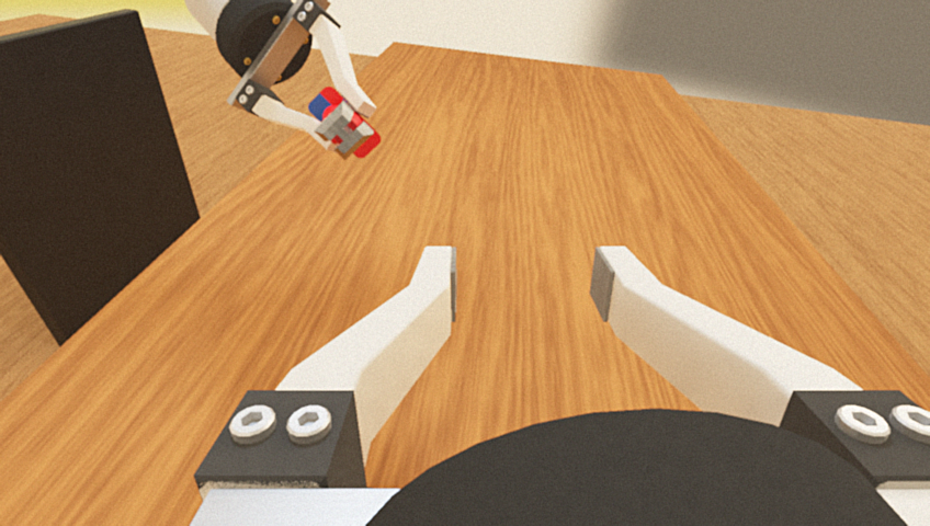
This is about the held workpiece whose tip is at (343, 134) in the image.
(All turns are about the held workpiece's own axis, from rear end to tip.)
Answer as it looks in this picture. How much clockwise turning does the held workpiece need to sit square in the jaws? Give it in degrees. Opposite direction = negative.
-7

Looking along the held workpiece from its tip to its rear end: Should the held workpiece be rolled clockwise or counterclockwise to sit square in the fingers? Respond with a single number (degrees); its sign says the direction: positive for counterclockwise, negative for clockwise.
7
